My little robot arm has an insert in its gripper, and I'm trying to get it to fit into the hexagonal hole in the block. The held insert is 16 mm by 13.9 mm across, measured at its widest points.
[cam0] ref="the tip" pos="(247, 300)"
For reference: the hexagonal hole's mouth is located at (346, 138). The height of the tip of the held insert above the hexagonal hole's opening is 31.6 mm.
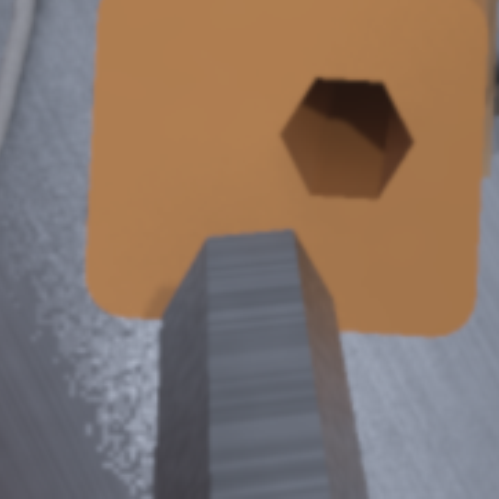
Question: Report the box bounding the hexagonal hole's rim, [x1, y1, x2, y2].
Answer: [283, 77, 410, 199]
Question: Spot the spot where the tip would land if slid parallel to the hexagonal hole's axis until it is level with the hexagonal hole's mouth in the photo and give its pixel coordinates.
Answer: (296, 134)
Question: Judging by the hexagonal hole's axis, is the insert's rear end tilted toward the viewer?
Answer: Yes
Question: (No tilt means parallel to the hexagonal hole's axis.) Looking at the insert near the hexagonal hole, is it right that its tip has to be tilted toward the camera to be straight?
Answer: Yes
